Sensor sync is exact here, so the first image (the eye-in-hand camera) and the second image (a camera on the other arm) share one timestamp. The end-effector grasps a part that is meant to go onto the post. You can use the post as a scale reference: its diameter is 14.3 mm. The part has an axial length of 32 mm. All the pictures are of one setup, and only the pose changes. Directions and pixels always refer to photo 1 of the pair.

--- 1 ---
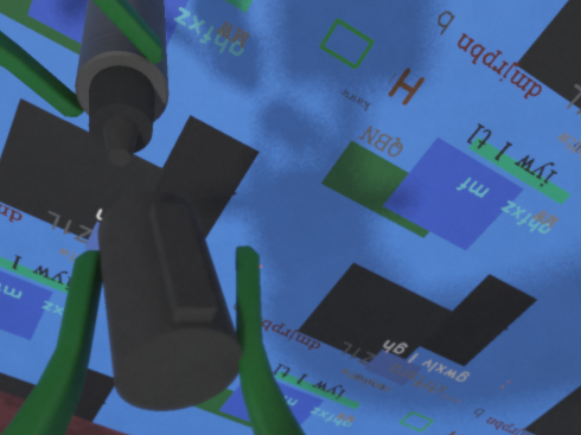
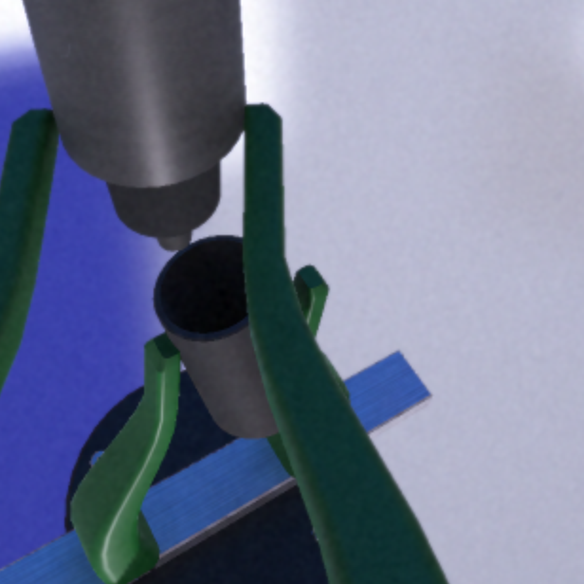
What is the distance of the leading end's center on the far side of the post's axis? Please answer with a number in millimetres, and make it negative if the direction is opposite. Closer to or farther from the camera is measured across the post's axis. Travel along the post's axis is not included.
+1.5
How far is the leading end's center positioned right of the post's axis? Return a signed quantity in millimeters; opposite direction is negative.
+5.8
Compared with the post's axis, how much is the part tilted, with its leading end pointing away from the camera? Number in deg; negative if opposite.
+7
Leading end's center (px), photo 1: (149, 231)
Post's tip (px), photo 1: (119, 157)
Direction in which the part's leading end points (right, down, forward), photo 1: [-0.29, -0.64, 0.71]

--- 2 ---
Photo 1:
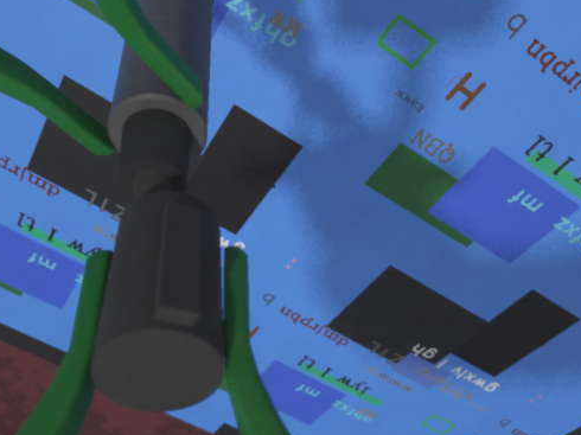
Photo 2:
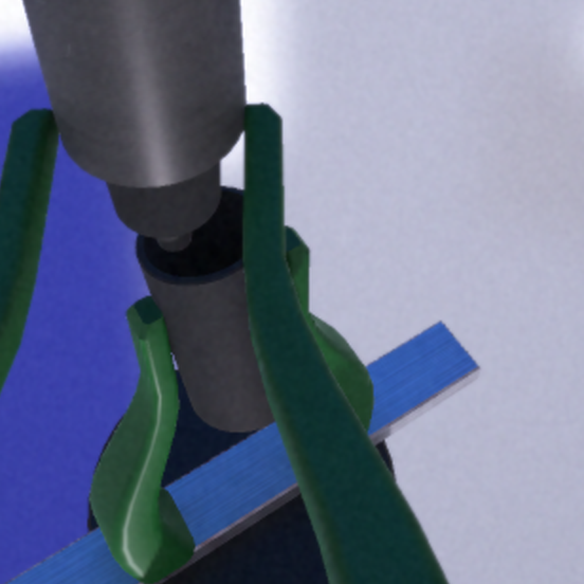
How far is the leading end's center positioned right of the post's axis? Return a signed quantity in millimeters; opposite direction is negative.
+4.2
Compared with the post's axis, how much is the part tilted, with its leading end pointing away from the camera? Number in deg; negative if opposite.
+13
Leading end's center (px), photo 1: (170, 231)
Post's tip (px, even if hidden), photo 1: (147, 217)
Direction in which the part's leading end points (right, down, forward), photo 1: [-0.09, -0.64, 0.76]

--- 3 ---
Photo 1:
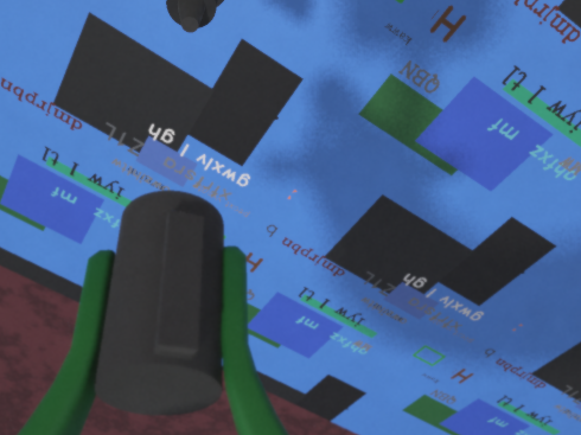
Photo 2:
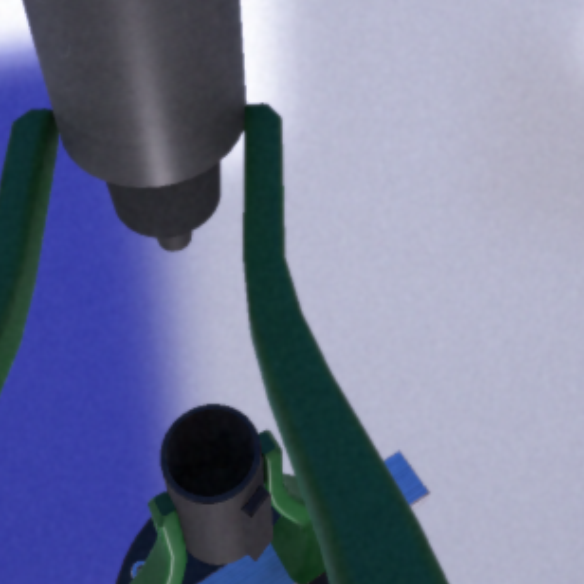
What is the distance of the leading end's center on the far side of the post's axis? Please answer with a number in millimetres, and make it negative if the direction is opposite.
0.0
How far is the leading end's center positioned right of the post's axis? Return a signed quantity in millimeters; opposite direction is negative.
0.0
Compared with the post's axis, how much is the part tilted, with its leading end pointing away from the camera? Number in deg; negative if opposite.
0
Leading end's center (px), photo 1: (173, 223)
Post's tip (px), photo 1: (189, 24)
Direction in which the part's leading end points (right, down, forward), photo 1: [-0.05, -0.79, 0.61]

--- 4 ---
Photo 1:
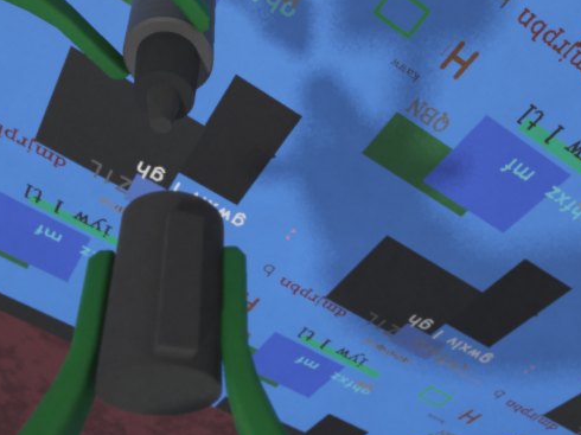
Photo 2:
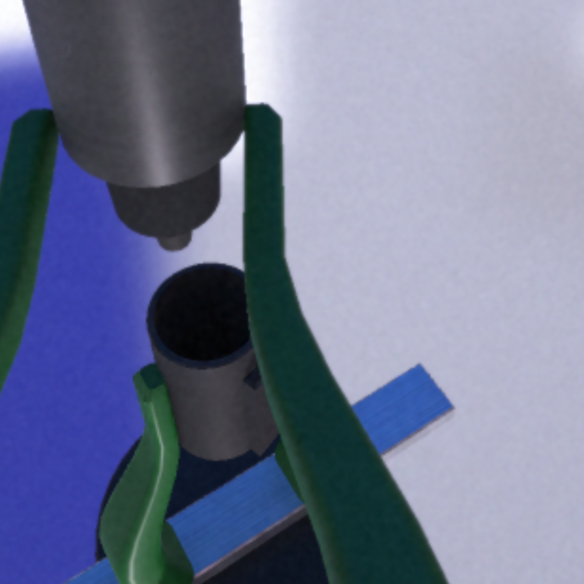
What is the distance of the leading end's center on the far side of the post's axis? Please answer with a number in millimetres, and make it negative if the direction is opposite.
+1.4
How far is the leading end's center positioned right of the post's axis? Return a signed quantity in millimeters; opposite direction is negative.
+4.1
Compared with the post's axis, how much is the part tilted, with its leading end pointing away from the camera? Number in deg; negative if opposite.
0
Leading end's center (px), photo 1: (173, 223)
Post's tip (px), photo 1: (160, 124)
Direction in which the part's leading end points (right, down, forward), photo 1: [-0.05, -0.79, 0.61]
